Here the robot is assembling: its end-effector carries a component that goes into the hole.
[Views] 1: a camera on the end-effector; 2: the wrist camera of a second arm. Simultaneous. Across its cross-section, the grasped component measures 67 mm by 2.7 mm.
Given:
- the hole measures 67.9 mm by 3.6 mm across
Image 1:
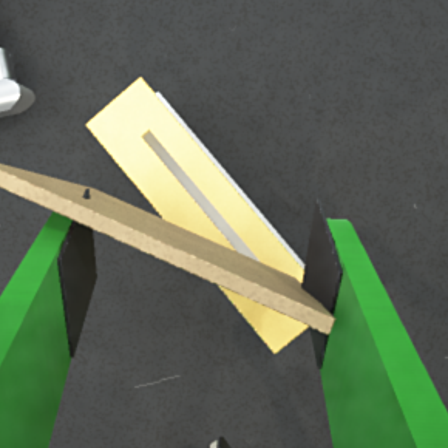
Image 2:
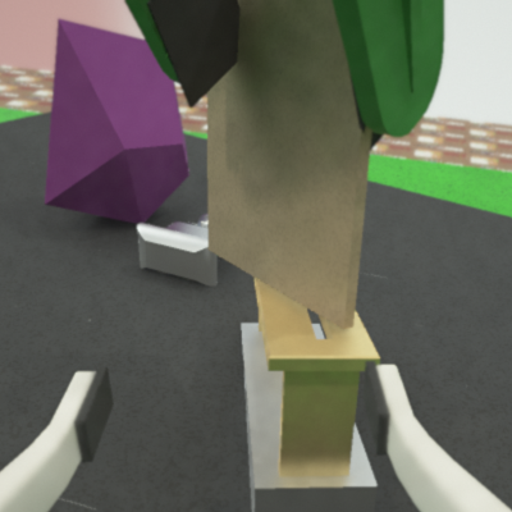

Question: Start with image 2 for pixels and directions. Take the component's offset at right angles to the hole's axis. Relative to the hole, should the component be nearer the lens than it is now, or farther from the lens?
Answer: Farther
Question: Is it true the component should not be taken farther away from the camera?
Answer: No
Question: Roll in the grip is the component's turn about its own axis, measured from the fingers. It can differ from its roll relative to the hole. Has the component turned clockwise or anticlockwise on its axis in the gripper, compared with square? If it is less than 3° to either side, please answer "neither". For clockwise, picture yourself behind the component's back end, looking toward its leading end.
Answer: Clockwise
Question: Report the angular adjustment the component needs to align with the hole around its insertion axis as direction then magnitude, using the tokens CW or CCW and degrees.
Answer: CW 26
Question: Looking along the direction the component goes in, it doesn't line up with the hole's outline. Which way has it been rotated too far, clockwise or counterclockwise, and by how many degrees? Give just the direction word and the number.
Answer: counterclockwise 26
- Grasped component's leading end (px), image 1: [191, 236]
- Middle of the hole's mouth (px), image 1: [215, 216]
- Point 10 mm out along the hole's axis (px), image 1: [212, 215]
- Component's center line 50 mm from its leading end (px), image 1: [165, 239]
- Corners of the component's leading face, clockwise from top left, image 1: [95, 189], [295, 277], [292, 285], [91, 197]
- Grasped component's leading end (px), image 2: [270, 283]
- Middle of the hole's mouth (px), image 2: [306, 287]
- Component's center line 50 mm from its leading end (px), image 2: [278, 67]
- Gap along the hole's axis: 1 mm
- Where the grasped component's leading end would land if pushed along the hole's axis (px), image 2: [270, 286]
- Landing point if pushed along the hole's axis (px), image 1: [191, 236]
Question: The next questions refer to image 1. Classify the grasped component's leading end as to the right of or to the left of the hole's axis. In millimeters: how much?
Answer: Left, 7 mm
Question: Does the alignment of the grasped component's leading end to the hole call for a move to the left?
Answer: No
